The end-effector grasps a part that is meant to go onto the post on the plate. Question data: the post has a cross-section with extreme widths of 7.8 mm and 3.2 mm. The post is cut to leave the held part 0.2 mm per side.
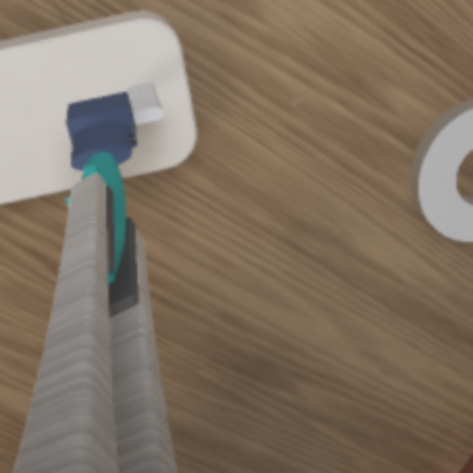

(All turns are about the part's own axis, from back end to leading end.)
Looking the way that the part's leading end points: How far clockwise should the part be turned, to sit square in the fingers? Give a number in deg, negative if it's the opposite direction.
-18.0

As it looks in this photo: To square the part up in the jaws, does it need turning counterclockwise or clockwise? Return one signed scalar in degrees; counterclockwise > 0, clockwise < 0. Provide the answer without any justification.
+18.0

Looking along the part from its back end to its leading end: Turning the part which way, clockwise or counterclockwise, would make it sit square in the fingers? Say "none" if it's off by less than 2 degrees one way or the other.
counterclockwise

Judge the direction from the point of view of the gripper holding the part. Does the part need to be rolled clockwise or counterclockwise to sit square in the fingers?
counterclockwise
